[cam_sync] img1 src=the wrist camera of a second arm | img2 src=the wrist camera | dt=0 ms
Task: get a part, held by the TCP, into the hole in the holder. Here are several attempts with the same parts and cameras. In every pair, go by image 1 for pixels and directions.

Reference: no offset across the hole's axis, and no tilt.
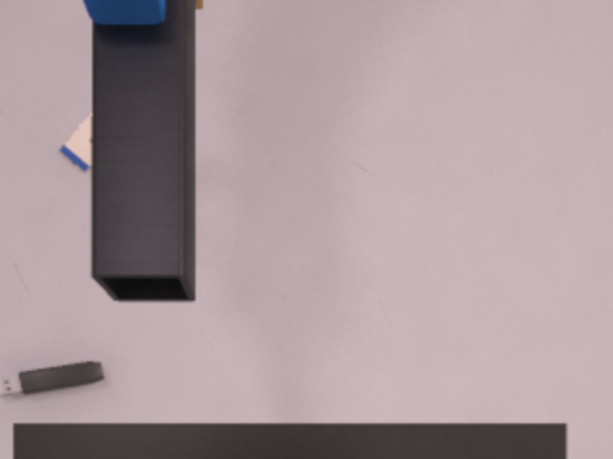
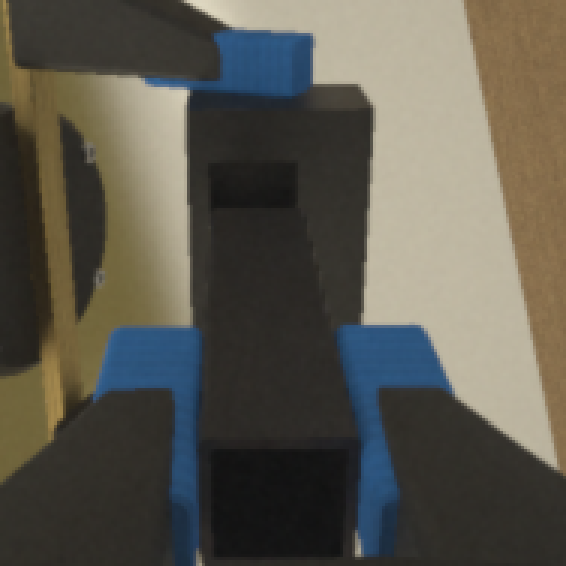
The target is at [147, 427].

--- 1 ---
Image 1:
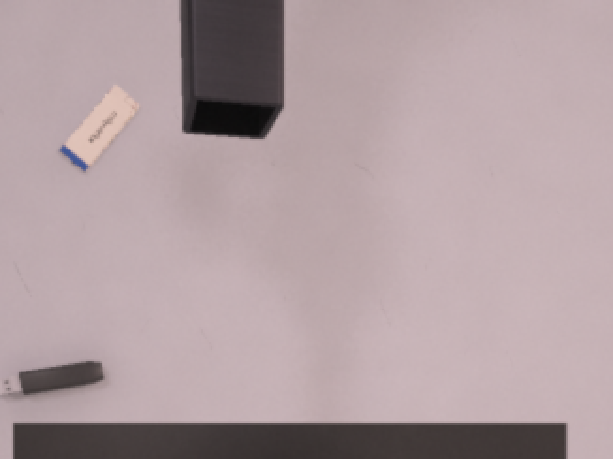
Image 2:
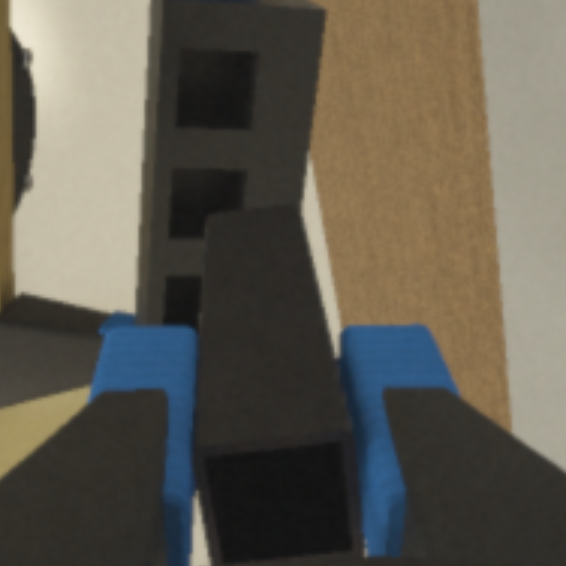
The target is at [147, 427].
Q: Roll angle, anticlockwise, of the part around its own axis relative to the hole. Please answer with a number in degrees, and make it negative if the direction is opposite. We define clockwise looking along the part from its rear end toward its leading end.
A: 13

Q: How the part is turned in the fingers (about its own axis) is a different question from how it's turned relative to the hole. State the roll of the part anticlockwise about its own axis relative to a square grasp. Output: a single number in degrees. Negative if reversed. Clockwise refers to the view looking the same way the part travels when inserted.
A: 7

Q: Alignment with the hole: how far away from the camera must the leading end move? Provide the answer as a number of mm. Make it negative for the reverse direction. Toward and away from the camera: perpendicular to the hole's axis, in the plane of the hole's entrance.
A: 3

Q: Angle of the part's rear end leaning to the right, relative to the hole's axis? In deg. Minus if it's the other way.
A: -2
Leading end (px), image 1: [230, 119]

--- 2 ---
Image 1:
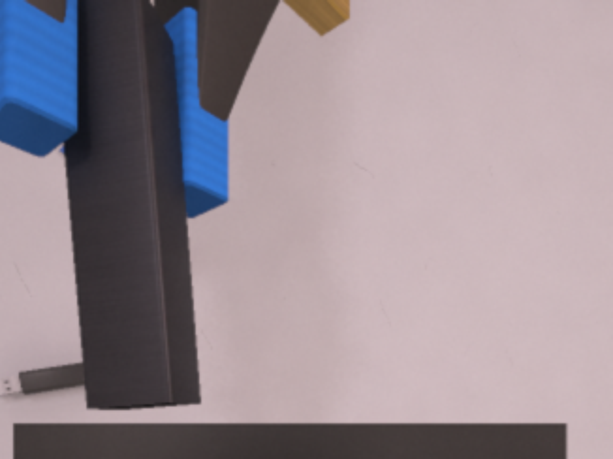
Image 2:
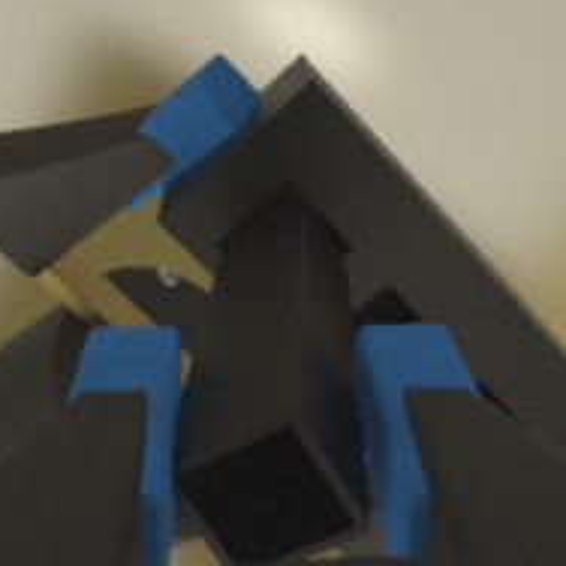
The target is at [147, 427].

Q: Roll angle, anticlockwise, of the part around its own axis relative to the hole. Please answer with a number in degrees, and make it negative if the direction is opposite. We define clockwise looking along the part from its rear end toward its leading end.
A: -12

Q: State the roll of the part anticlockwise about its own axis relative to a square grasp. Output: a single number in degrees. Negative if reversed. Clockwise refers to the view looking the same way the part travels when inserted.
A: 31

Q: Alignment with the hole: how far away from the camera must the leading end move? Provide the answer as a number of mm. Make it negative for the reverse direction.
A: 0

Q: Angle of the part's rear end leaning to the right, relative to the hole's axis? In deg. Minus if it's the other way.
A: -5
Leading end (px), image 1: [147, 406]

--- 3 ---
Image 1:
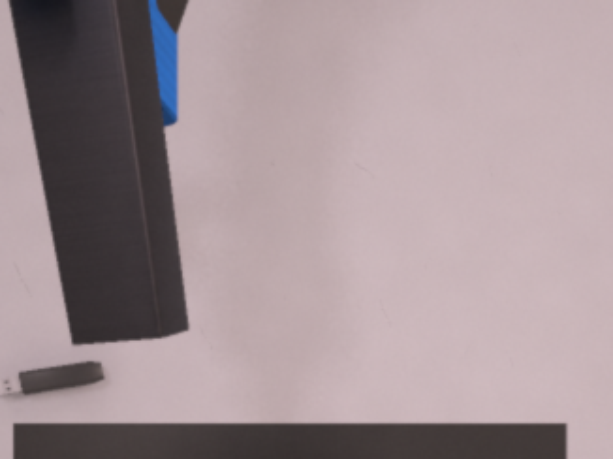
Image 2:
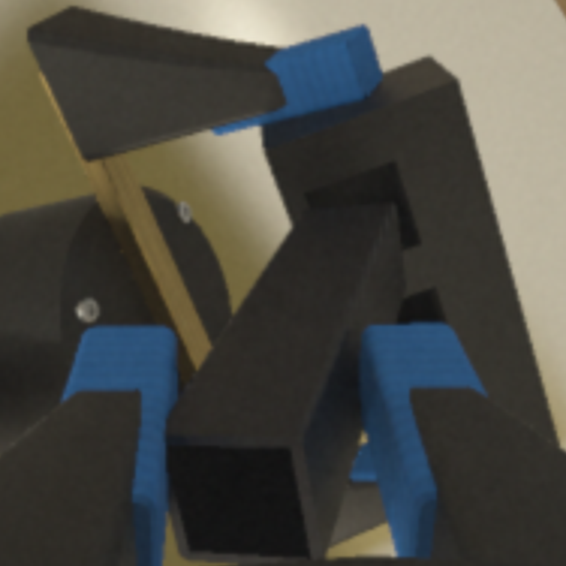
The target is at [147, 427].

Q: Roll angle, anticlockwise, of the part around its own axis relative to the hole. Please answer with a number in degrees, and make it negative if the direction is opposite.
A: -10

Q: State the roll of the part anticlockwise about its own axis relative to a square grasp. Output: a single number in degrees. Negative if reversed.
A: 11

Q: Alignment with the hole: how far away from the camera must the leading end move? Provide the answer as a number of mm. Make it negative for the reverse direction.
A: 3

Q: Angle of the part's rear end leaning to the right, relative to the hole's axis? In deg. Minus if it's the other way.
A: -9
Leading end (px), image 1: [134, 337]

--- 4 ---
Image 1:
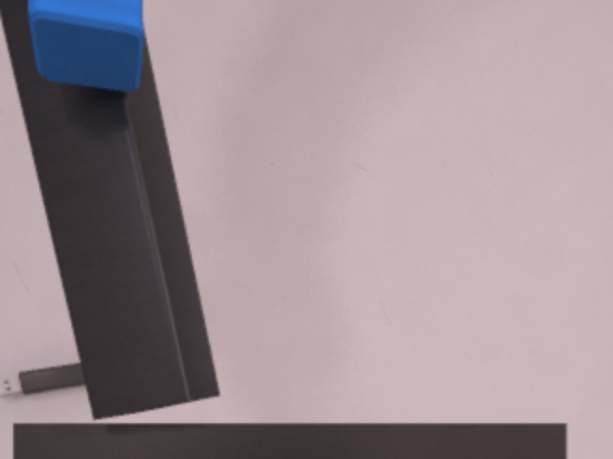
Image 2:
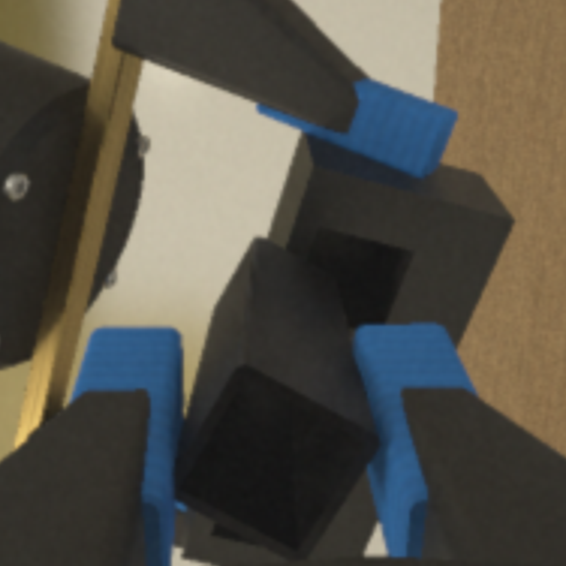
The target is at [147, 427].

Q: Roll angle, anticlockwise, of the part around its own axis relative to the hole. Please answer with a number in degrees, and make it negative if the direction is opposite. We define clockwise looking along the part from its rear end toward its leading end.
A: -13

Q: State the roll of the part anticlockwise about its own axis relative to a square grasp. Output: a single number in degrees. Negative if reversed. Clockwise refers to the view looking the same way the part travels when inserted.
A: -29

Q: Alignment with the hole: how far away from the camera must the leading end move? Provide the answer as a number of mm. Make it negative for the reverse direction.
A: 12

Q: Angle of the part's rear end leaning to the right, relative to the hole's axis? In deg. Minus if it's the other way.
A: -12
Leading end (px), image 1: [160, 407]
